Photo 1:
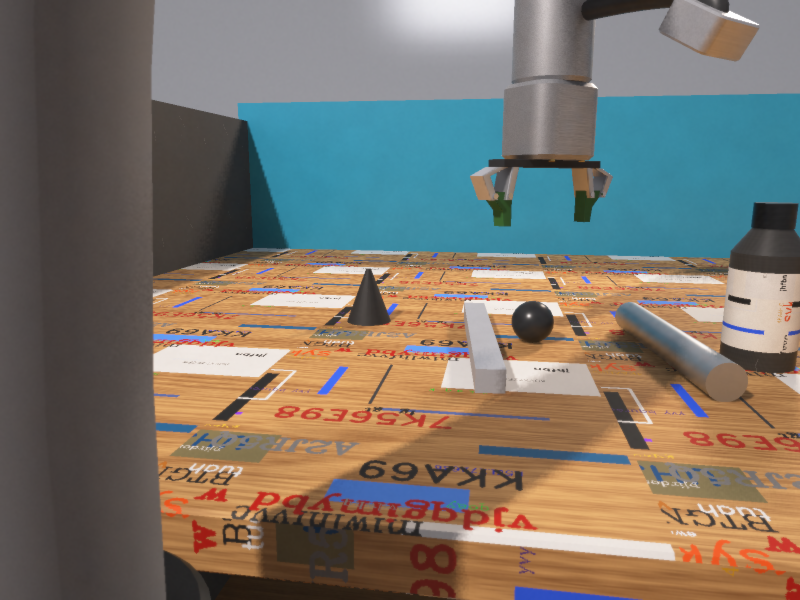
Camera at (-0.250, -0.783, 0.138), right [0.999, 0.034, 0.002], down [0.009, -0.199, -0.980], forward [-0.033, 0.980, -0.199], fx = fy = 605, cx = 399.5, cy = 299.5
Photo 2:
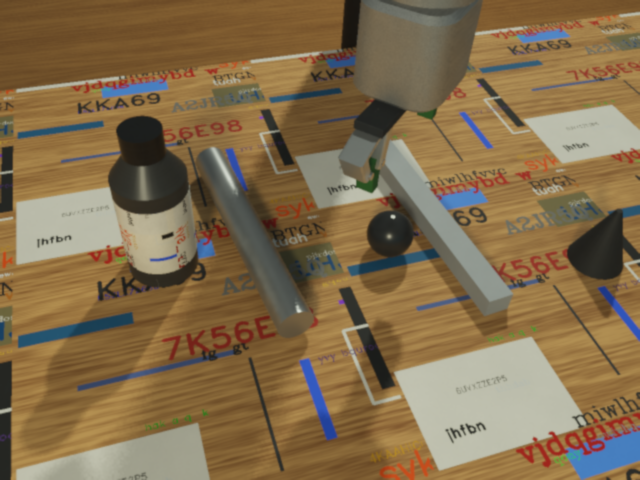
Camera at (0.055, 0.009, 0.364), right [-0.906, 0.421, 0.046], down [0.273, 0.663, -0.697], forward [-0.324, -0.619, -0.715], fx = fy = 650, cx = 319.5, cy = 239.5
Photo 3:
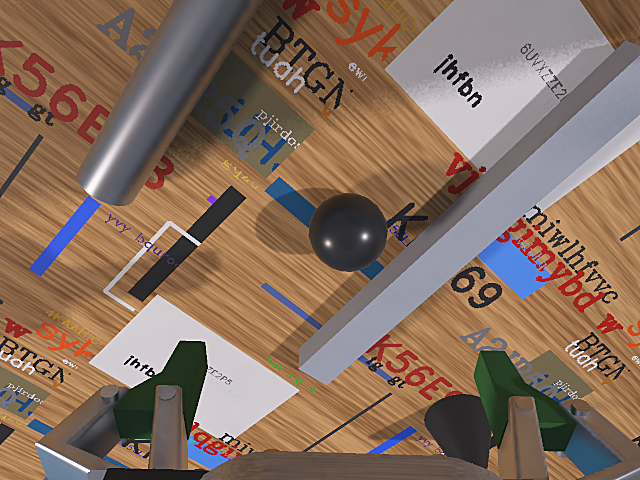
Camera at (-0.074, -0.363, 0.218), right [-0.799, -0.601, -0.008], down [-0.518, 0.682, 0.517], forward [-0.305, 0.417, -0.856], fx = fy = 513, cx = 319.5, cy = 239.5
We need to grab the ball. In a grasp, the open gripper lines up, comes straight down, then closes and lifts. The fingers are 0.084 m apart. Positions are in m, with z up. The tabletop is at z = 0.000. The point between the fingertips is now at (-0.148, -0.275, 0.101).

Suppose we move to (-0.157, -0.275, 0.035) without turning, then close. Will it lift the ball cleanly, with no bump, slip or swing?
No
